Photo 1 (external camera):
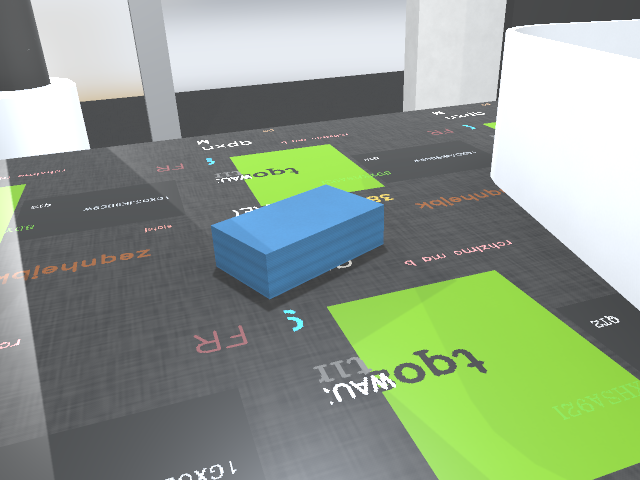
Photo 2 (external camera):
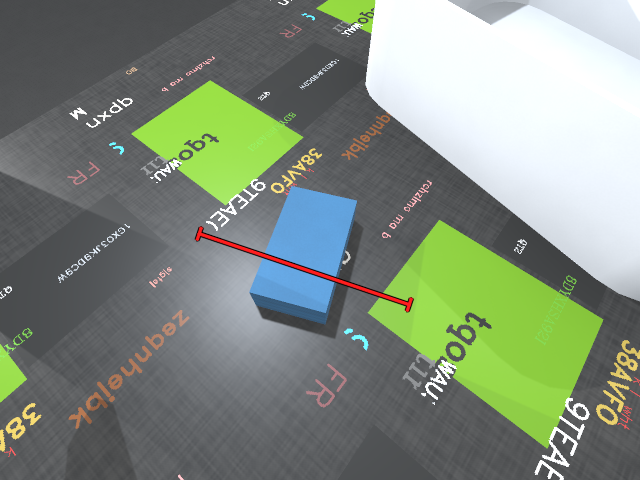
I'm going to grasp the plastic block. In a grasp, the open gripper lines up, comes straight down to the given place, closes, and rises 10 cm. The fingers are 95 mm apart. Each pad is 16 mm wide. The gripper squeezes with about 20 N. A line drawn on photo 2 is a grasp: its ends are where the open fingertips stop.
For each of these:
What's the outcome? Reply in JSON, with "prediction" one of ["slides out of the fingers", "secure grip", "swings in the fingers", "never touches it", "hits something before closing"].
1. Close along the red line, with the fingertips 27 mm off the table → {"prediction": "never touches it"}
